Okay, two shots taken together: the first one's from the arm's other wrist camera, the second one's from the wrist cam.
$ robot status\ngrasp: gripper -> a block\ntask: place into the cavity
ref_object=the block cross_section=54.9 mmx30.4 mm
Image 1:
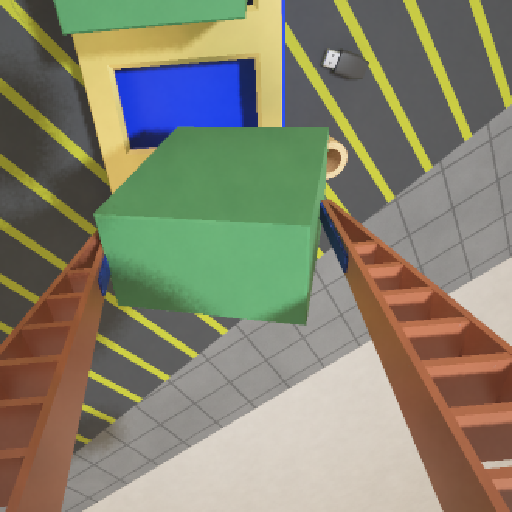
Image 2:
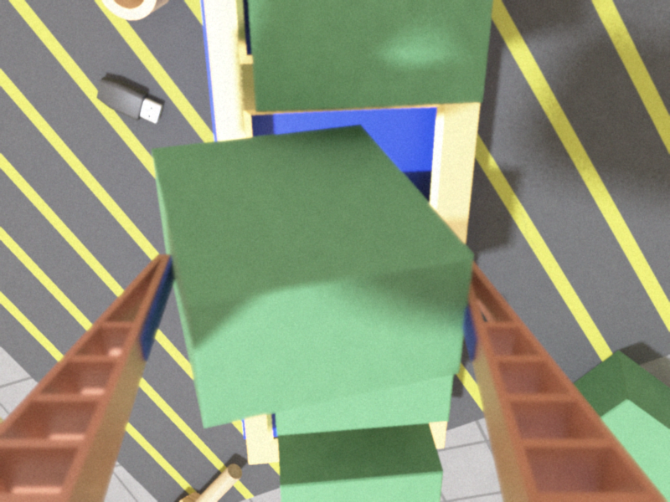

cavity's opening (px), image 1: (188, 107)
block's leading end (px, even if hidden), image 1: (252, 166)
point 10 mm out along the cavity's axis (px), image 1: (185, 114)
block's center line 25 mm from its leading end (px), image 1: (237, 196)
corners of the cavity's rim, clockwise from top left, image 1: (112, 69), (255, 58), (258, 142), (129, 150)
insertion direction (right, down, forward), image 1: [0.05, -0.61, 0.79]
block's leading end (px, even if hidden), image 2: (262, 187)
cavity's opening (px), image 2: (345, 162)
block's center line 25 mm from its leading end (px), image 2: (284, 232)
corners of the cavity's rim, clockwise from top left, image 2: (250, 116), (438, 108), (431, 204), (257, 214)
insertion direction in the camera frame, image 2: [-0.11, -0.53, 0.84]
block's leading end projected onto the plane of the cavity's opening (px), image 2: (259, 131)
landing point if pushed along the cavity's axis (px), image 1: (252, 131)
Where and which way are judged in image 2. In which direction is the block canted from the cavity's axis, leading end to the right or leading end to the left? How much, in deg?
11° left
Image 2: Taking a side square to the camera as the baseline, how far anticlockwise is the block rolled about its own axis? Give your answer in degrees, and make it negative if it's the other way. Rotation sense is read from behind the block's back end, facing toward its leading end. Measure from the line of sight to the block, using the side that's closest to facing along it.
-20
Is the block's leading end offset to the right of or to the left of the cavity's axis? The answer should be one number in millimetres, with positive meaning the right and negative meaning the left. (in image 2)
-25.4
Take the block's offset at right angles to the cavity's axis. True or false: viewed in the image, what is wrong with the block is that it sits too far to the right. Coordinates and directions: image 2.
False
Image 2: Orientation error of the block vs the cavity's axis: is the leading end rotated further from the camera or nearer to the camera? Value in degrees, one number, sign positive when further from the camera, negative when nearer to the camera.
-2
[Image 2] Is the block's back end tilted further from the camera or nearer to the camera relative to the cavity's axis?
further
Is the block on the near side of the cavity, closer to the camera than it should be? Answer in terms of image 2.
Yes
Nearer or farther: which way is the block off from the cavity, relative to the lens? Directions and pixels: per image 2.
Nearer
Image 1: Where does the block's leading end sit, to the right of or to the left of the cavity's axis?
right
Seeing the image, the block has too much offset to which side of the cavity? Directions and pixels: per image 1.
The right
